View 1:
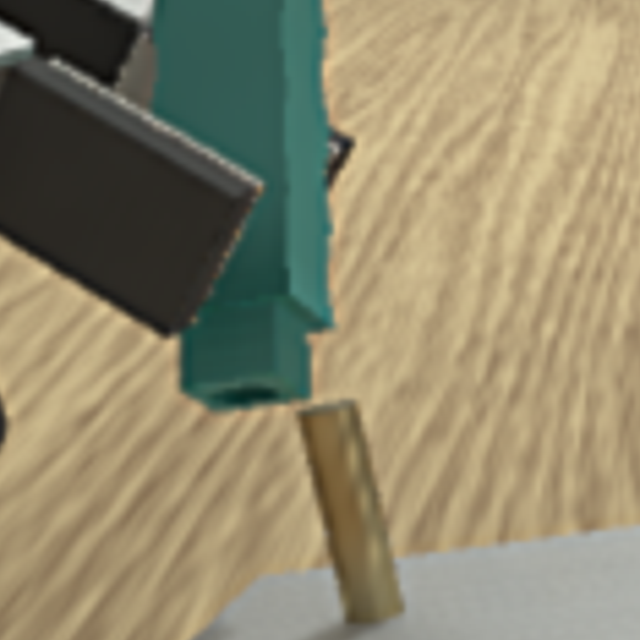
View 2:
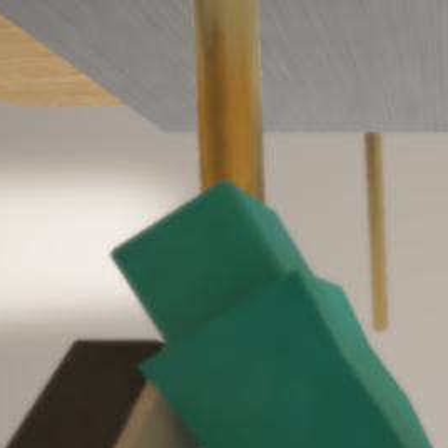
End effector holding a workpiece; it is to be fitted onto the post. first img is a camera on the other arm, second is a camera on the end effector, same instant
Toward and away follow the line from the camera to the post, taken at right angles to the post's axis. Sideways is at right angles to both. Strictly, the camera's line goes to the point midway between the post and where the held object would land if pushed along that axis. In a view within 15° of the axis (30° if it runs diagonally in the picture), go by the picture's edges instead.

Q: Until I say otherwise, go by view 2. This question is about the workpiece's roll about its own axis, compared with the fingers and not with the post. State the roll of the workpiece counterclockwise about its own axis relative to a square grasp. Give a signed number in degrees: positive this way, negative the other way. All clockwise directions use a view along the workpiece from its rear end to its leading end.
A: -0.3

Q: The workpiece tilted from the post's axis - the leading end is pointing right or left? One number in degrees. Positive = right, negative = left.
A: -28.6

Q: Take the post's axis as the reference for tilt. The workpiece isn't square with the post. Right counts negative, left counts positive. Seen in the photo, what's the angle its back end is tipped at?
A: -28.6°

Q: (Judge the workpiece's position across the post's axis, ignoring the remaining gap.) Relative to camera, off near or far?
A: Near

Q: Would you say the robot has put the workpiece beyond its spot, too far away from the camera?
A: No

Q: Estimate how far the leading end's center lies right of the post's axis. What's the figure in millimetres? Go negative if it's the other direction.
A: -3.0
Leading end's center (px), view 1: [244, 395]
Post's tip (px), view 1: [326, 407]
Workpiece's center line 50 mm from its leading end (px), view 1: [239, 8]
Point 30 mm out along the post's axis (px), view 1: [266, 152]
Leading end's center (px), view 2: [200, 229]
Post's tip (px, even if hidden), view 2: [234, 218]
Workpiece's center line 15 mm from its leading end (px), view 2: [295, 381]
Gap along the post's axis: 2.8 mm
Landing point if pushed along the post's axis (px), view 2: [198, 194]
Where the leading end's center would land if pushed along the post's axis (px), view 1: [250, 418]
